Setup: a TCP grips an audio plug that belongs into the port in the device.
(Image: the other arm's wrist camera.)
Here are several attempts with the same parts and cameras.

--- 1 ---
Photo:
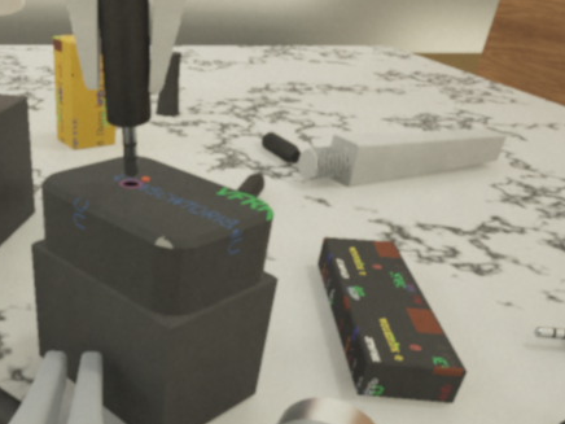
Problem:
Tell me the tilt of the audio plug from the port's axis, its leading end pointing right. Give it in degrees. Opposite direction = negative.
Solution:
4
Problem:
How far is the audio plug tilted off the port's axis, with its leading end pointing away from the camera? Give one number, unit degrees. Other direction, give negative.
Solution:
10

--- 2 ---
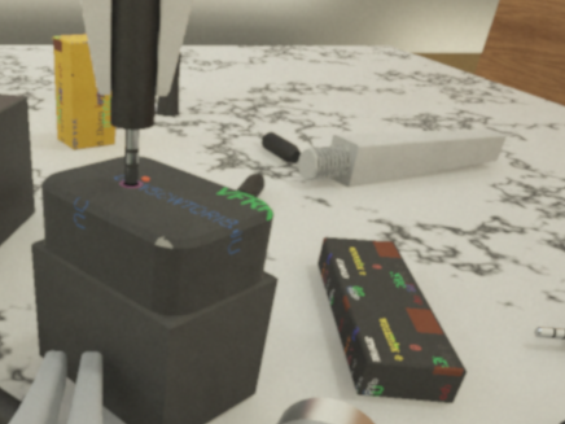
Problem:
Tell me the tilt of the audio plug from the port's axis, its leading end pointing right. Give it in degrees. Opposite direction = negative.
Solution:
0
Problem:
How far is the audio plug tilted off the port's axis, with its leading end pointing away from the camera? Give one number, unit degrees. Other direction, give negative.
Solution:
0

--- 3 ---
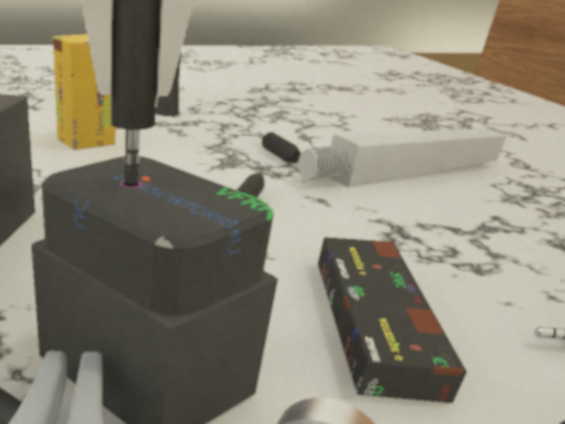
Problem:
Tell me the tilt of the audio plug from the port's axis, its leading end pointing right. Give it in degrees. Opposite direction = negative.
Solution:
0
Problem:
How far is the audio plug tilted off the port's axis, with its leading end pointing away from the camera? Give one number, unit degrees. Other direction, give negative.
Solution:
0

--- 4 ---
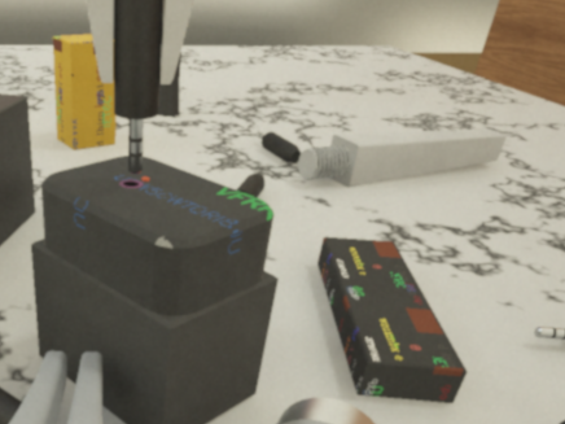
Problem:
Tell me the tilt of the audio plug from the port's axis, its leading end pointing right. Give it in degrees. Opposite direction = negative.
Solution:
1
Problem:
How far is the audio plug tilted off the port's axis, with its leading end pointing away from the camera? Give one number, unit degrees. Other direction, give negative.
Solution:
3

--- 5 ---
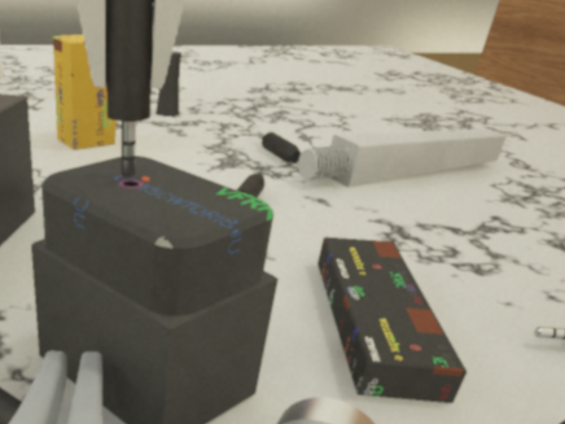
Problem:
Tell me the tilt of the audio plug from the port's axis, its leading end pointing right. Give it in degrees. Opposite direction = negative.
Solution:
1
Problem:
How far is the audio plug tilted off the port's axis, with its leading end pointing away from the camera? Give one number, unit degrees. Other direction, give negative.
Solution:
-1

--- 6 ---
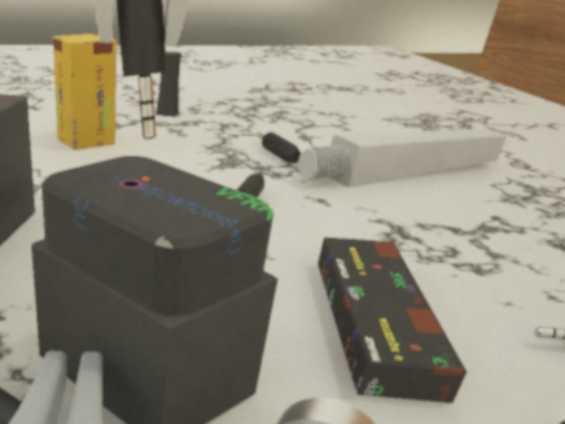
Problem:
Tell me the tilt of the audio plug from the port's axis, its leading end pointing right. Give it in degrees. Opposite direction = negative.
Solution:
7
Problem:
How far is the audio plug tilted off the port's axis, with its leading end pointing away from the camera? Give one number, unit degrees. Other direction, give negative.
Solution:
-10
